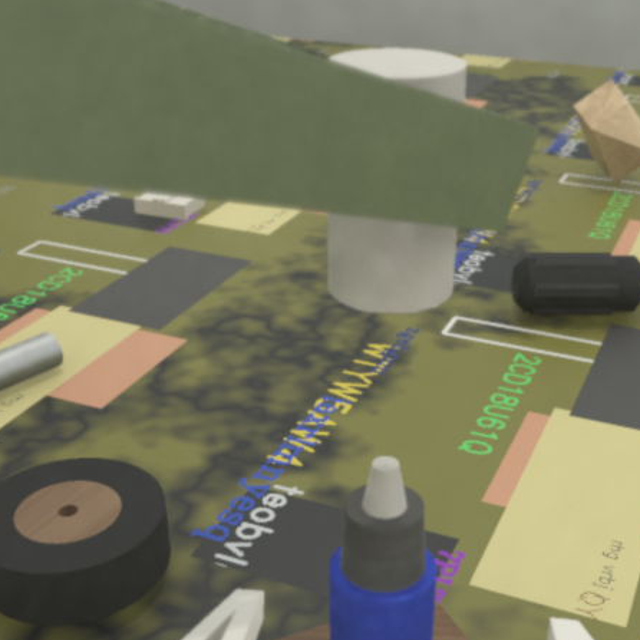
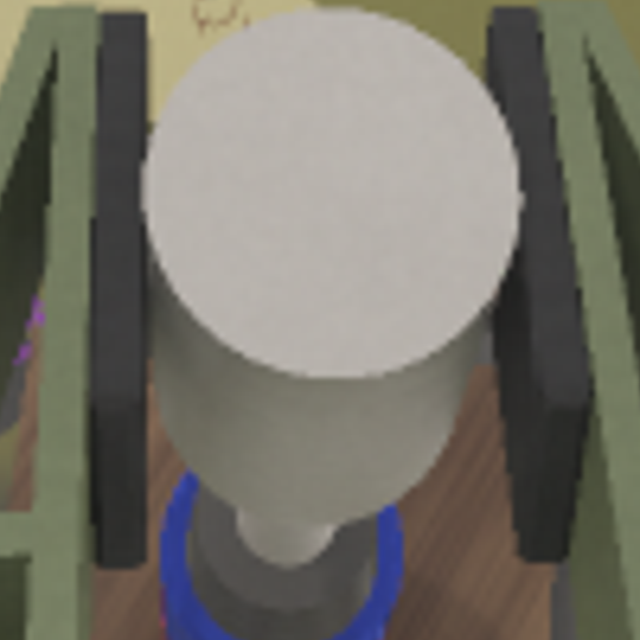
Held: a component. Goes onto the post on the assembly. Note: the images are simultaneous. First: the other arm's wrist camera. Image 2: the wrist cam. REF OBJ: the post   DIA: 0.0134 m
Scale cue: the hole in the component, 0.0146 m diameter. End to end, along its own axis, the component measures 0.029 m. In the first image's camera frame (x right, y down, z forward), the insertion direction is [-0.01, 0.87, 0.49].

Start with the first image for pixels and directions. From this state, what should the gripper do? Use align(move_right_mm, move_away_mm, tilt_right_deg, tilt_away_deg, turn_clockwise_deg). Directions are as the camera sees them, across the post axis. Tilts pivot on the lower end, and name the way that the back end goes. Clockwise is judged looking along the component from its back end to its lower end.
align(0.0, 0.1, 0, 0, 0)
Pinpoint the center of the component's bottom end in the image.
[390, 288]
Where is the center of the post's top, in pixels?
[385, 463]
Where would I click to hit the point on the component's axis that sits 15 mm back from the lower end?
[393, 179]
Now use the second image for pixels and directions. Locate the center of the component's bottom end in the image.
[307, 364]
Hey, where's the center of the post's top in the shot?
[290, 484]
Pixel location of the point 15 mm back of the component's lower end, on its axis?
[319, 282]
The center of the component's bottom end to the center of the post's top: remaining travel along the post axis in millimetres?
28.3 mm
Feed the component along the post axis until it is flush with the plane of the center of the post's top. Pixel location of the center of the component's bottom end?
[291, 485]
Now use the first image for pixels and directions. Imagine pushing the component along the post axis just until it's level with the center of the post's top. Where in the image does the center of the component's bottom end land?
[385, 464]
